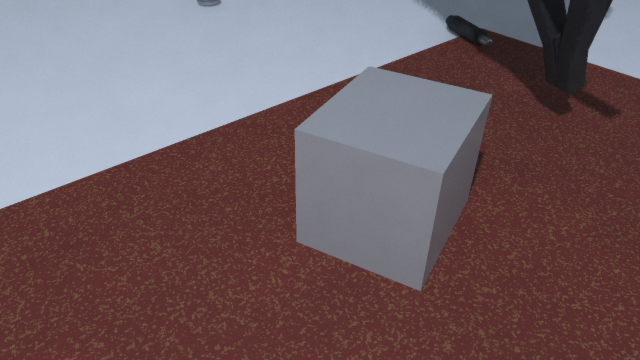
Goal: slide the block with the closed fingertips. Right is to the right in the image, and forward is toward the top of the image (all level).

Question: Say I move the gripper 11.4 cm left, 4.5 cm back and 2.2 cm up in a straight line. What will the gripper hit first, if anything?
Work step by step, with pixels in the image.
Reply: Path of the gripper's tip: [564, 82] to [338, 76]
Height above the table: 2.3 cm to 4.5 cm
After 9.7 cm, a finger hits the block at [391, 71].
Answer: The block
